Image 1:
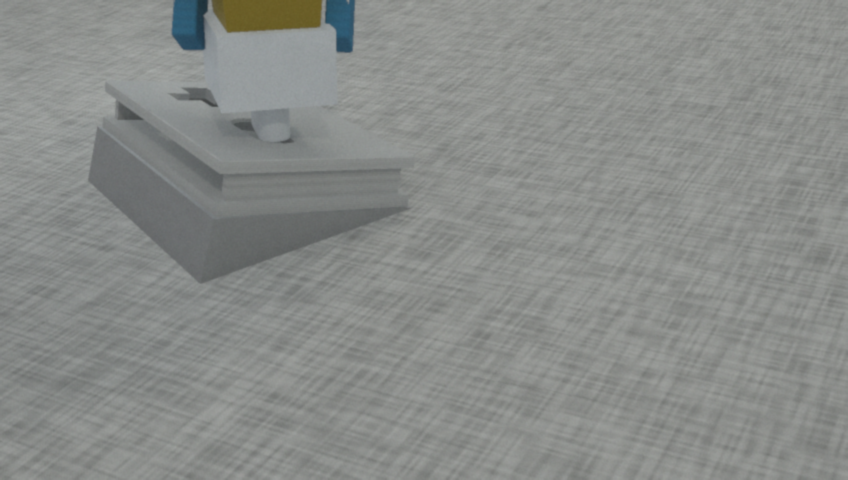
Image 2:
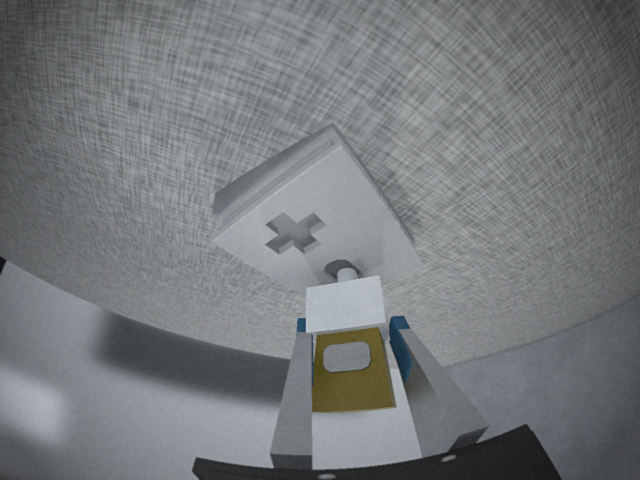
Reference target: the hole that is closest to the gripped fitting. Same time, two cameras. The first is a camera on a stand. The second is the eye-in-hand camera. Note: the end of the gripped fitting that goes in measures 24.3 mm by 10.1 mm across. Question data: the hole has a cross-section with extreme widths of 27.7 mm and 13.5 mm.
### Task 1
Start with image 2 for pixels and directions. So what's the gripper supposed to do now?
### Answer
Swing the gripped fitting's tail end 9.2° right, pivoting on its tip. Roll it 17.3° counterclockwise, as seen from its tail end. Shift the gripped fitting 2 mm left and 4 mm towards the camera. Then slide it straight in.
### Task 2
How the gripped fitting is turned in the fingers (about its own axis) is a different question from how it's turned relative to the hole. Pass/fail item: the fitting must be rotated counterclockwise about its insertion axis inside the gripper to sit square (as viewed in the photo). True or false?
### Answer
False
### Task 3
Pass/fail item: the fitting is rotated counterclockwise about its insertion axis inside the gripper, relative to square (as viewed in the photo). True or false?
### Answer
True
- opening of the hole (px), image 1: (263, 130)
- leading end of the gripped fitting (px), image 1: (270, 131)
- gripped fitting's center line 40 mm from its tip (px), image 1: (264, 7)
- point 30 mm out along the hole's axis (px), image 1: (273, 39)
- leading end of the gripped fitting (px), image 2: (349, 278)
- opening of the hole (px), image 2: (344, 273)
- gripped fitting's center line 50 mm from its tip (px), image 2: (355, 367)
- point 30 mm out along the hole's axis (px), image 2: (357, 322)
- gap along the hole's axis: 1 mm
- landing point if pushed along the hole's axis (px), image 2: (349, 277)
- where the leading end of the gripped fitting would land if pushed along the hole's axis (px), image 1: (270, 134)
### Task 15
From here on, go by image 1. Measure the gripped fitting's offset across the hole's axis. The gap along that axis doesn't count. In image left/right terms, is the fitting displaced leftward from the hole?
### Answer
No
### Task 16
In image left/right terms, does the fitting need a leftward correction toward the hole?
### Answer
Yes
